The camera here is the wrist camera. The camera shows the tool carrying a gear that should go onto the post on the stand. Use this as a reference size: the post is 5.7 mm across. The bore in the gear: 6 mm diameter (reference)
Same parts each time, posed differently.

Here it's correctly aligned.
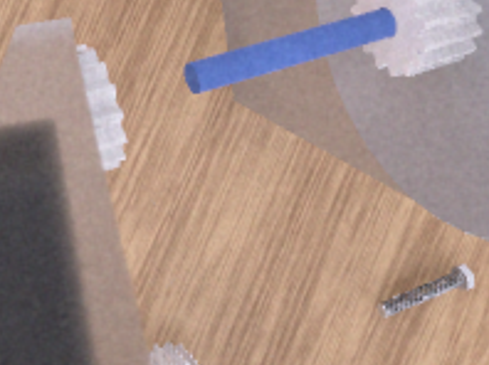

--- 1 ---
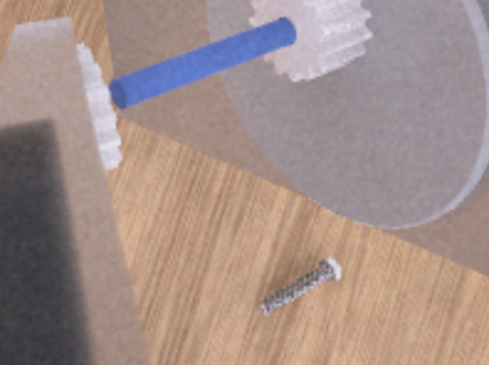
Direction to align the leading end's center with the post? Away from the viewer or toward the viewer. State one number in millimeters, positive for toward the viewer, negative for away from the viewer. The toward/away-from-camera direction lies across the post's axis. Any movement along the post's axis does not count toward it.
-8.6

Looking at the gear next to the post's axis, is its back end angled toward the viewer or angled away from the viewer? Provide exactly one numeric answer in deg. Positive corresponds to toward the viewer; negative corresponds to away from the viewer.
-17

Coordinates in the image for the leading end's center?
(99, 104)

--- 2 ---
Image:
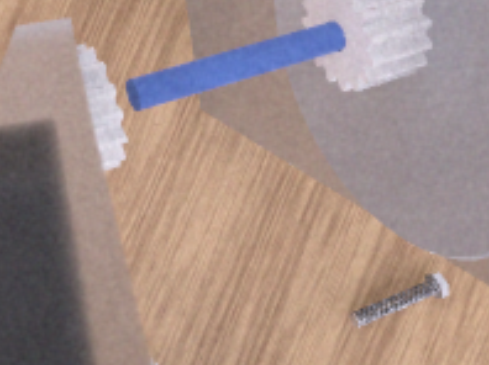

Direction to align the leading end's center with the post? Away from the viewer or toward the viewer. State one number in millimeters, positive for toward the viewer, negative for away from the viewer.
+0.1

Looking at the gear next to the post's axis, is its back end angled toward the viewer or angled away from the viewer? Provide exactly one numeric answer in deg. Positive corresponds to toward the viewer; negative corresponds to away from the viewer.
0

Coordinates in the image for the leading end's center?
(99, 104)

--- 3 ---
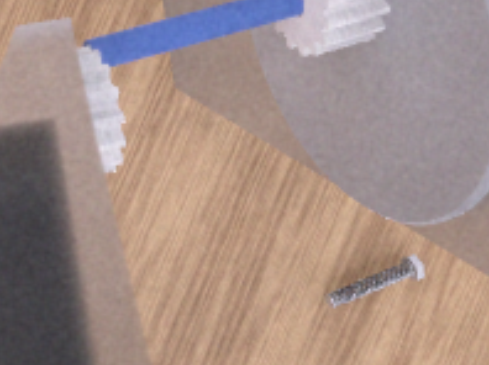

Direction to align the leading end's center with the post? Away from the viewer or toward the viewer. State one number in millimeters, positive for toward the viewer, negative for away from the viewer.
-0.7

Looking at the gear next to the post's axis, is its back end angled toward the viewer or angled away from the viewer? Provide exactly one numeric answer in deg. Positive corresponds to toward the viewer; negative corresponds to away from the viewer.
+2

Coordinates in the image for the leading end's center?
(99, 108)

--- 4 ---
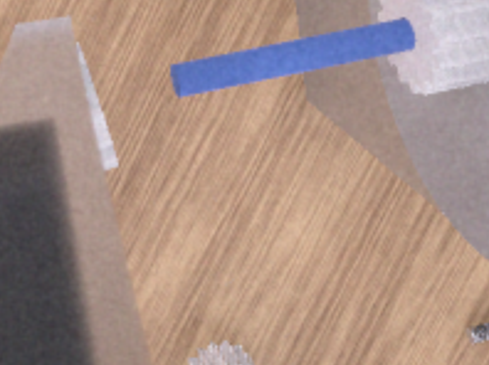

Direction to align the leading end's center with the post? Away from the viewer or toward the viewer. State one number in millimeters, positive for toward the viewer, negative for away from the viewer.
+1.2

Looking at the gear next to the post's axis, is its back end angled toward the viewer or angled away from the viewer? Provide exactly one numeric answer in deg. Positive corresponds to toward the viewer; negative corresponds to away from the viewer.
-6

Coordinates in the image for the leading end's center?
(98, 103)

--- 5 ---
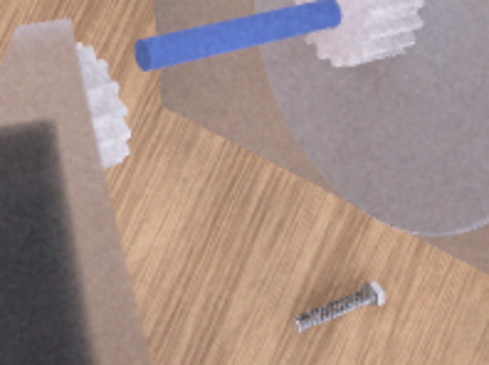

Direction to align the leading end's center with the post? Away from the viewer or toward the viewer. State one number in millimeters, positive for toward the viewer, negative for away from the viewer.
+2.2

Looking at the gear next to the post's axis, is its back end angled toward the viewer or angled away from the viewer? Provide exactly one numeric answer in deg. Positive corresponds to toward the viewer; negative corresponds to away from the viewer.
-2

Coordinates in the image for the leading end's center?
(98, 102)

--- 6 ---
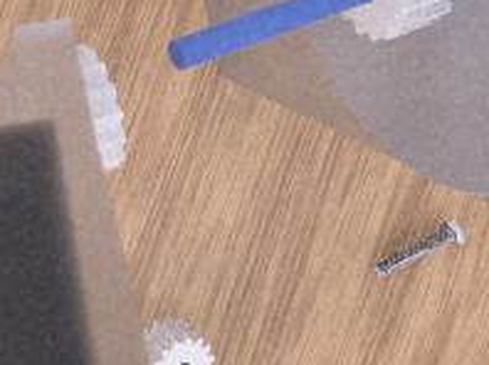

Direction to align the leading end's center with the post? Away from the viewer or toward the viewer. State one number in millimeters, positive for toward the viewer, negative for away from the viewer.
-1.2

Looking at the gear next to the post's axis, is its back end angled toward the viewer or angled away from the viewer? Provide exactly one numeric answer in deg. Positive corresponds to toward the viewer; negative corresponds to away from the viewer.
-1

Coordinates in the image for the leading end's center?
(99, 105)

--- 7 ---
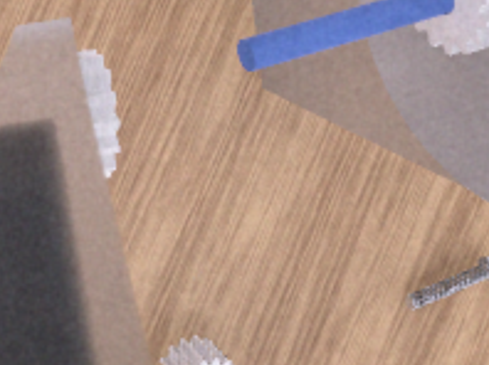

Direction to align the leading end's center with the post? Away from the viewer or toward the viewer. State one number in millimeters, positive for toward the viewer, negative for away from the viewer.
+9.7

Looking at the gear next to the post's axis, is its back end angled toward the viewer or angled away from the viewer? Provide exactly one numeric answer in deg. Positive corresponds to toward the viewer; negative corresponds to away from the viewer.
-3

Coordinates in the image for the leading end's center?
(100, 113)
